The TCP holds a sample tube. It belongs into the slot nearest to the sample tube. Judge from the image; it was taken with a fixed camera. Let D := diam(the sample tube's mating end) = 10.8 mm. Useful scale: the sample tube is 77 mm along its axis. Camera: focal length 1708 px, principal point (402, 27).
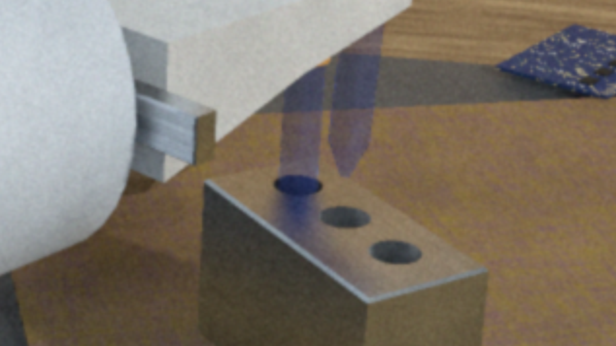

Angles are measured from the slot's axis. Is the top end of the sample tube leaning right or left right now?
Right
